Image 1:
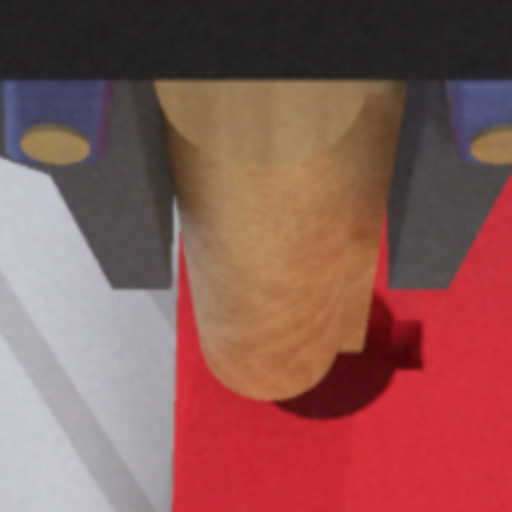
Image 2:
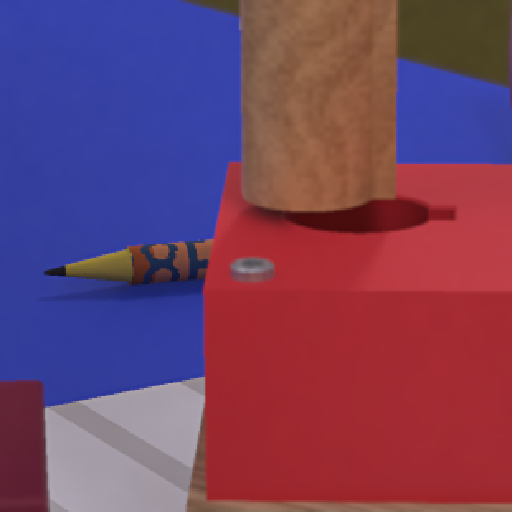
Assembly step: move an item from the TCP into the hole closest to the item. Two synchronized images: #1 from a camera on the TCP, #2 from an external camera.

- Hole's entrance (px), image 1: [322, 343]
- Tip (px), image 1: [269, 334]
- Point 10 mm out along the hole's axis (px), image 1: [324, 314]
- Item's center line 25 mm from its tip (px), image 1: [267, 249]
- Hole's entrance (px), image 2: [358, 211]
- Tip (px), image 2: [308, 194]
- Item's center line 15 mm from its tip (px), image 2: [308, 79]
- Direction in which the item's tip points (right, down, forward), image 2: [0.00, 0.94, 0.35]
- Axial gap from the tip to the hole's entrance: 2.2 mm
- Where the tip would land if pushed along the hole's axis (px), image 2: [308, 210]
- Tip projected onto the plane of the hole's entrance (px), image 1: [269, 340]
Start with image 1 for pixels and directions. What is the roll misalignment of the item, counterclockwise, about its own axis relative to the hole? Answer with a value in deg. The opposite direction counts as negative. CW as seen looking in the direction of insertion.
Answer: 0.0
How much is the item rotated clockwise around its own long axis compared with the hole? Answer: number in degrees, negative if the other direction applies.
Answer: 0.0
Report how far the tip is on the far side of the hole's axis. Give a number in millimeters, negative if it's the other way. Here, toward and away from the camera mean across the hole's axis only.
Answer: 0.2
